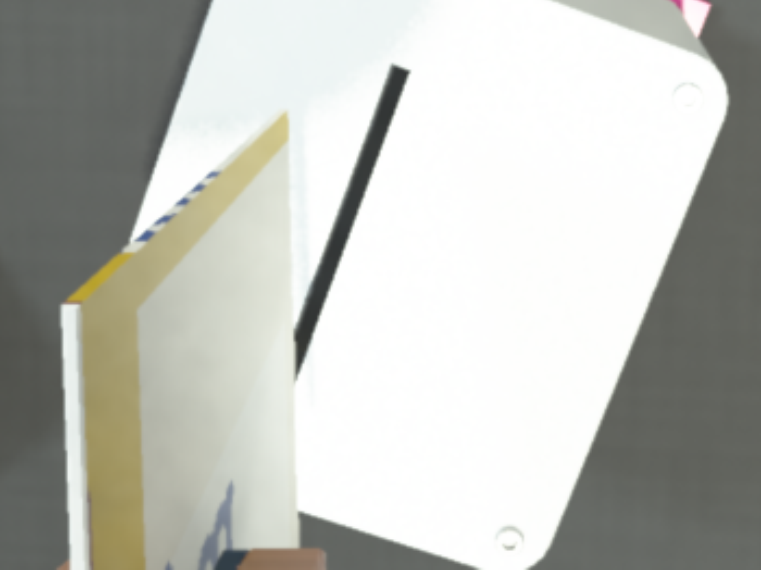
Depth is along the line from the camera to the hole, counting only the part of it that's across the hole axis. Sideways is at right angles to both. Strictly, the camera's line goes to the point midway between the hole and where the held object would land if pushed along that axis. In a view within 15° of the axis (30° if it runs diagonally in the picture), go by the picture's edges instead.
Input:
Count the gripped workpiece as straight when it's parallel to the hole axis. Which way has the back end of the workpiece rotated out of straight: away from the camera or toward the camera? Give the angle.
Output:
Toward the camera, 8°

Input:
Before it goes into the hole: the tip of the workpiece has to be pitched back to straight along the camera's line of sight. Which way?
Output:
Toward the lens

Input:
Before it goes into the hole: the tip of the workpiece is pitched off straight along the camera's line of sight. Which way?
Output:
Away from the lens

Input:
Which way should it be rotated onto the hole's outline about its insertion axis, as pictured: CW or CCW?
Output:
CW

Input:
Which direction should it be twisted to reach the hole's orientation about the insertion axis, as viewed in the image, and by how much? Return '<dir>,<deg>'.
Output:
clockwise,21
